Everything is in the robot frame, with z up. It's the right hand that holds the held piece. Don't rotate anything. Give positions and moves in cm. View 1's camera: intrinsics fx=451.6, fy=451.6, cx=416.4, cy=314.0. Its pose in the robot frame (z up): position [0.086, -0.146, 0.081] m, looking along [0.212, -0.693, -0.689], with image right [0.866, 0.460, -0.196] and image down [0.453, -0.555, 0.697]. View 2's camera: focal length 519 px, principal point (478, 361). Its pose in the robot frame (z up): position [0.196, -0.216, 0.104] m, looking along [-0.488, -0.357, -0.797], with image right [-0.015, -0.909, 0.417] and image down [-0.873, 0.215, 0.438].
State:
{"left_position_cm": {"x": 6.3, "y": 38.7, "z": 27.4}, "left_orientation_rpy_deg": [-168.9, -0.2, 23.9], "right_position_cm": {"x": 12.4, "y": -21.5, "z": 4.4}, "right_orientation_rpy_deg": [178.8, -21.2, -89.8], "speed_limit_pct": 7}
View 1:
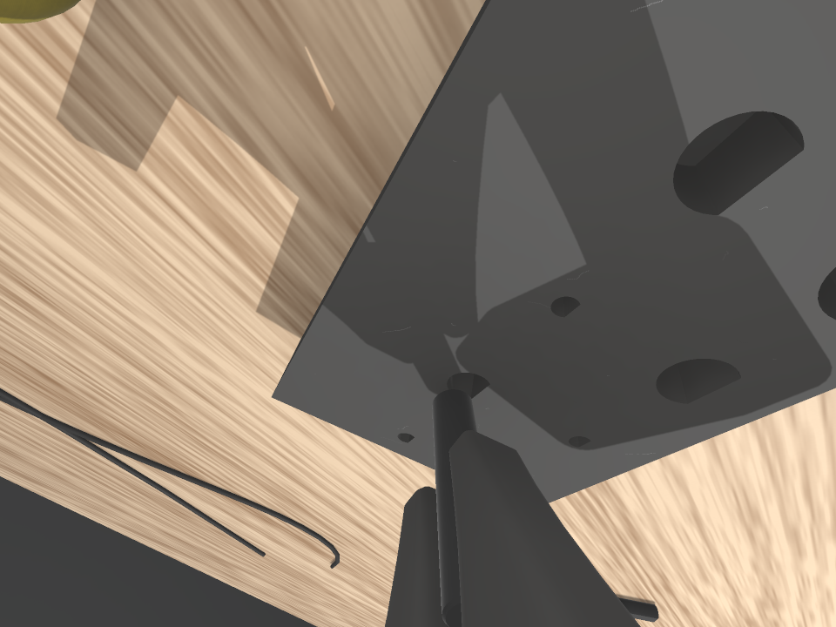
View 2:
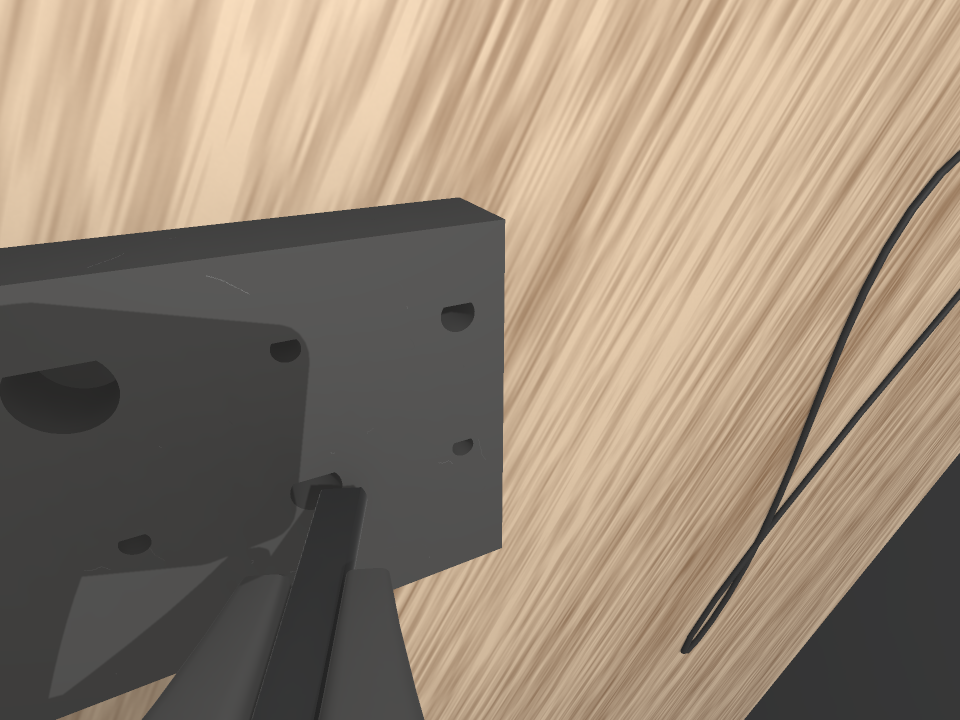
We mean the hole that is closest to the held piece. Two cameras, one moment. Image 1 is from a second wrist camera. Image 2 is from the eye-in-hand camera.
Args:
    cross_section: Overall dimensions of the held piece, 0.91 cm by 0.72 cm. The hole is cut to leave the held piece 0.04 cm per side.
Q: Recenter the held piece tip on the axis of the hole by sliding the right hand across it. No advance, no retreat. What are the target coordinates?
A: {"x": 12.5, "y": -21.1, "z": 4.4}
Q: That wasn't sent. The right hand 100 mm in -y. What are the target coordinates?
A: {"x": 12.4, "y": -31.5, "z": 4.4}
